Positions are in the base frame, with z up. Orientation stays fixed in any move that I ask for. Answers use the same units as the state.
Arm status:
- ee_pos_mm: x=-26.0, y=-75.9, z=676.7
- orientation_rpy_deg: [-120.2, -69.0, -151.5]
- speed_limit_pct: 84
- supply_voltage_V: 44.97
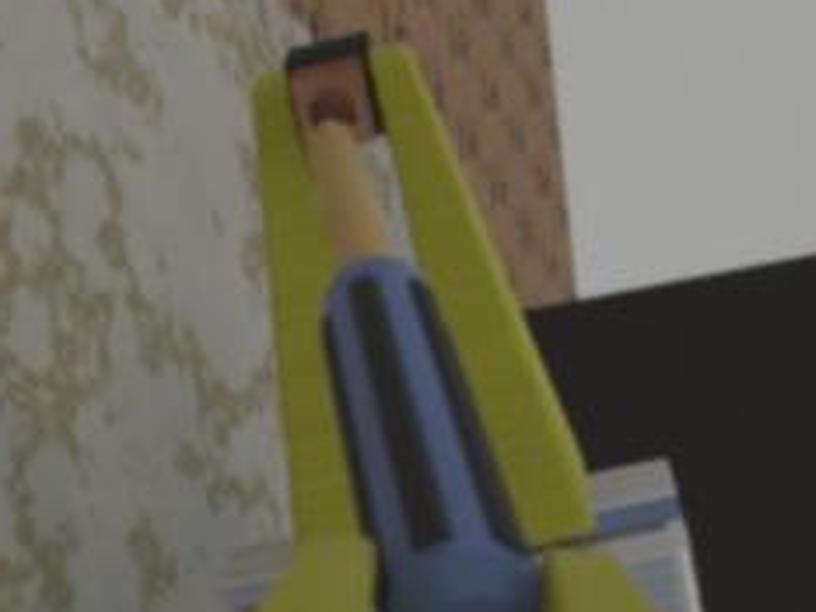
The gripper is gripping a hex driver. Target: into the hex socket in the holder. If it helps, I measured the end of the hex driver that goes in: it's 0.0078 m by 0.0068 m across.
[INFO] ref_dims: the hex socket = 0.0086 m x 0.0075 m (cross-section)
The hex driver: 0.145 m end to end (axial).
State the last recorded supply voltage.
44.97 V

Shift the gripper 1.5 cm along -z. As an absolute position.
x=-26.0, y=-75.9, z=661.7
